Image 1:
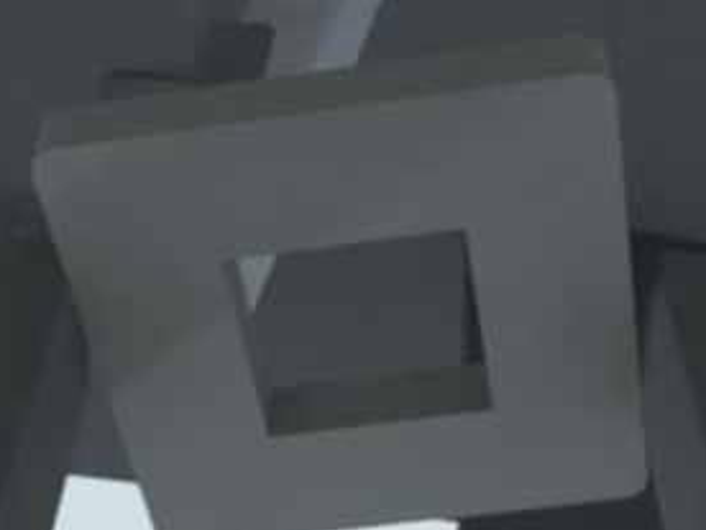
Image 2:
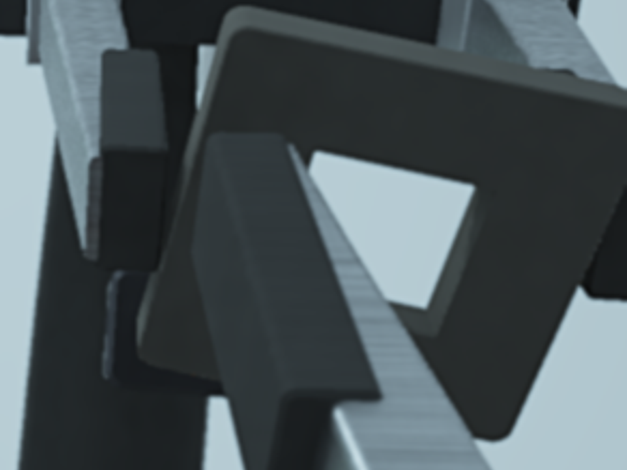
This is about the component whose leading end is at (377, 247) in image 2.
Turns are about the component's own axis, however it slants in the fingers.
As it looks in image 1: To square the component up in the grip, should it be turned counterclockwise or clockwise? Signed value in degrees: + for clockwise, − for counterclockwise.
10
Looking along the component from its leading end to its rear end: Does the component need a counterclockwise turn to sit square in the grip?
yes
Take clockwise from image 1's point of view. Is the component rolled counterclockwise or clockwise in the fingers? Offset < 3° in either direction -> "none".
counterclockwise
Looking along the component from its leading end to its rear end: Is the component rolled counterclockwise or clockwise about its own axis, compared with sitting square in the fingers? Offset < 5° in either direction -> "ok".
clockwise
